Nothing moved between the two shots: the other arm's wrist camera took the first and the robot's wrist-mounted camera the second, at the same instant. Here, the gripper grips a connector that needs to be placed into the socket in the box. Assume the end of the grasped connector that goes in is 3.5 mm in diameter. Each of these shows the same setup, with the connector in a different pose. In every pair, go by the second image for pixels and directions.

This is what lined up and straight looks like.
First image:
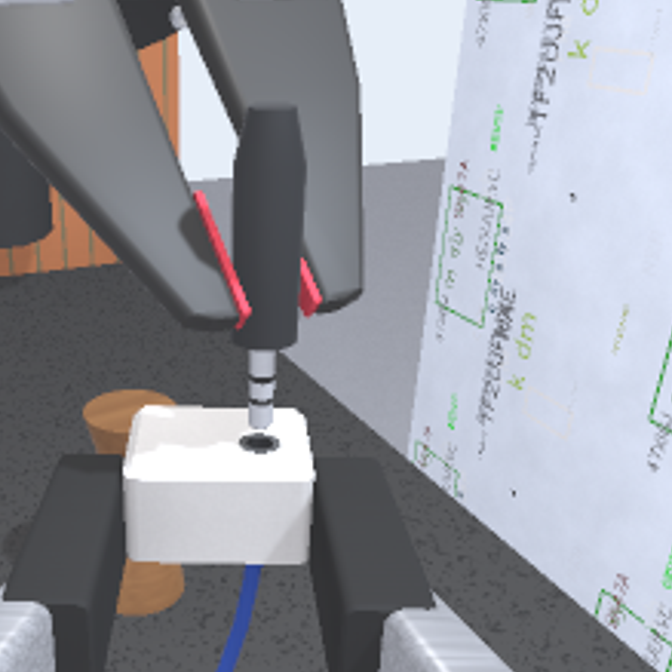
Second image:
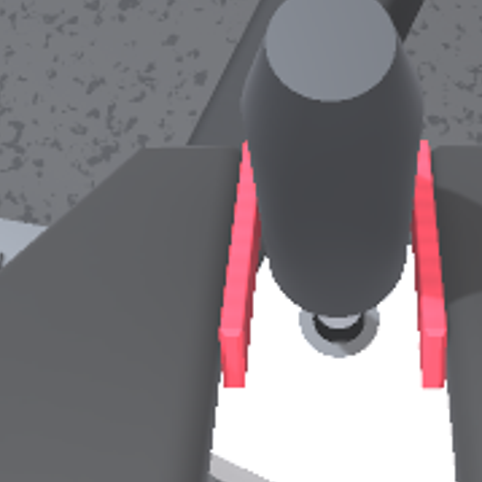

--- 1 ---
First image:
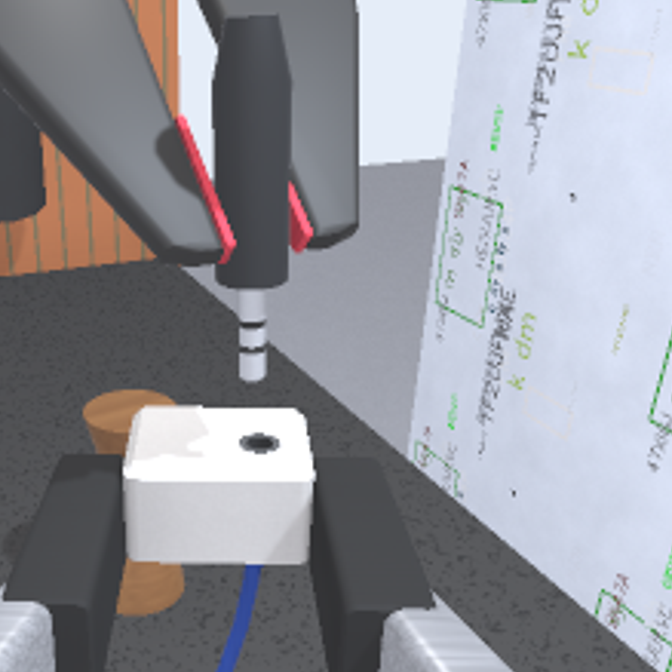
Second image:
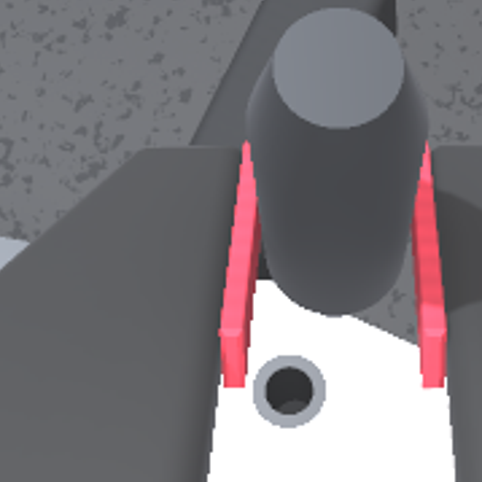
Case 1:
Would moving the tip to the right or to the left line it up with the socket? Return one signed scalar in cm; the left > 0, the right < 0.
+0.4
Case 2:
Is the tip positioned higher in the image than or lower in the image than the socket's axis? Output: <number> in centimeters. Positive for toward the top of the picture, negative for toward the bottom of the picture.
+0.4
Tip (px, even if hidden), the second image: (334, 297)

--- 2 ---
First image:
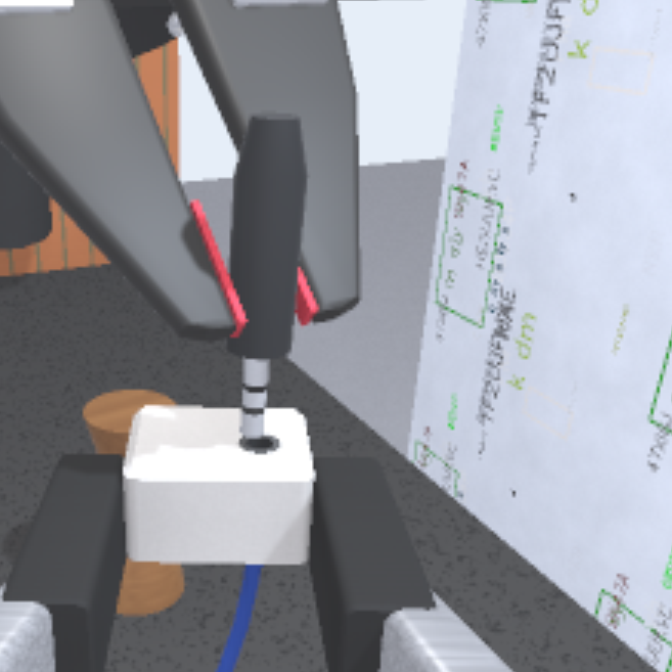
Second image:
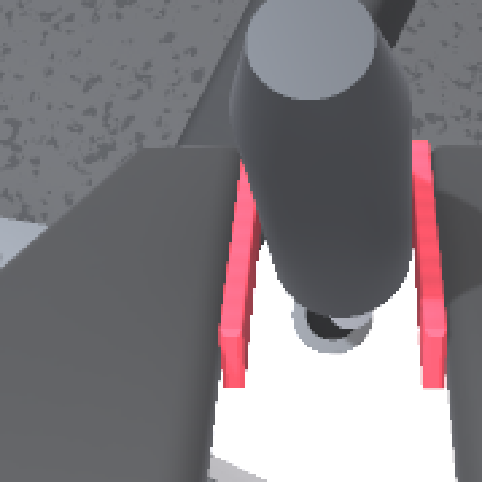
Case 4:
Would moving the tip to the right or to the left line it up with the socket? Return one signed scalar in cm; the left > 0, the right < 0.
+0.1
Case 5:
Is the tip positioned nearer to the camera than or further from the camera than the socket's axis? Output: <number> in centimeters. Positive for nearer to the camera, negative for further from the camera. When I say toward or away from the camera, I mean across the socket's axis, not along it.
0.0
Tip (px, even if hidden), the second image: (350, 308)

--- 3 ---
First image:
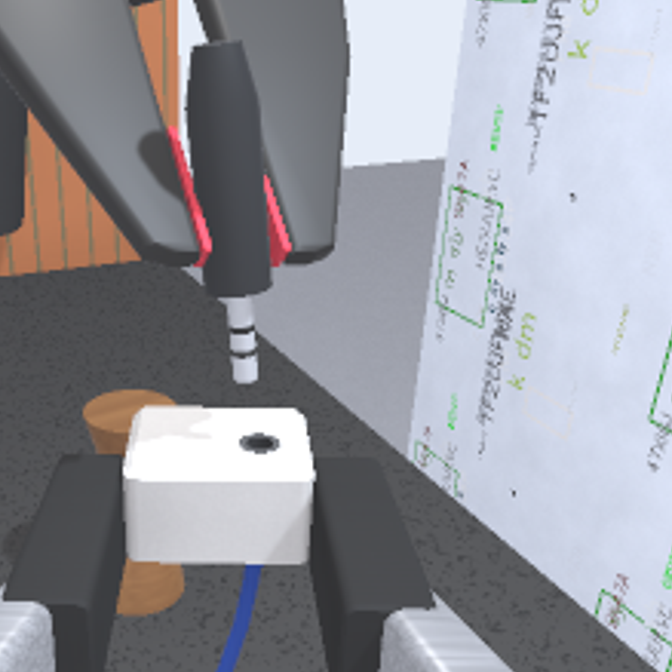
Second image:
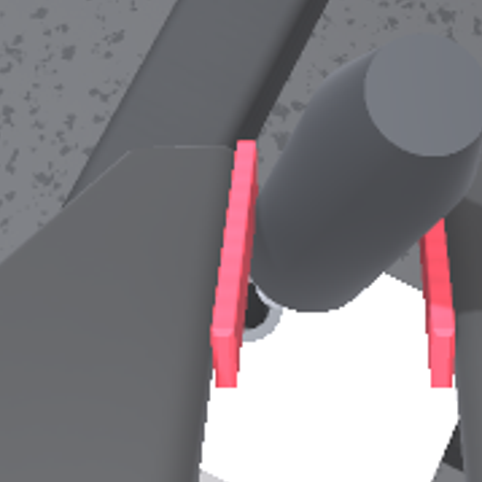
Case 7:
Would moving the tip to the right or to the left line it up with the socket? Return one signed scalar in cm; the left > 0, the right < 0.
+0.2
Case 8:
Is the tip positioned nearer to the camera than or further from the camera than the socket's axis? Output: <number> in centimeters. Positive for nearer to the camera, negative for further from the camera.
+0.1
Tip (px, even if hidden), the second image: (278, 286)
